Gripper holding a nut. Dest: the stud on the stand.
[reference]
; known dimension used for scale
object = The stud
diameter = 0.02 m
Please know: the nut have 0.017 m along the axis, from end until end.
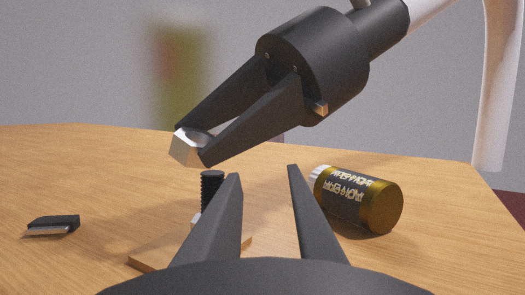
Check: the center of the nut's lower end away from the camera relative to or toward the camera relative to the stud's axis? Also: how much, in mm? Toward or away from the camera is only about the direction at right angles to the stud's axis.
Hard to tell from this view: probably between 12 mm toward and 2 mm away. I'd look again from closer, or from another side.
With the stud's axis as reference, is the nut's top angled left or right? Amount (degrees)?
right, 16°
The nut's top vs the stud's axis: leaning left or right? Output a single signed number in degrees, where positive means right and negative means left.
16
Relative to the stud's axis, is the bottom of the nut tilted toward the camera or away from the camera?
away
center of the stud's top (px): (212, 172)
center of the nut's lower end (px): (193, 157)
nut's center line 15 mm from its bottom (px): (198, 139)
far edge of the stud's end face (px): (212, 169)
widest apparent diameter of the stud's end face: 23 px
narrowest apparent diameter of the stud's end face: 5 px
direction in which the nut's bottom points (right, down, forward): [-0.35, 0.87, 0.35]
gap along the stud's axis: 14 mm
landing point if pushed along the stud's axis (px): (193, 174)
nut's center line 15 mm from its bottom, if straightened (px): (192, 137)
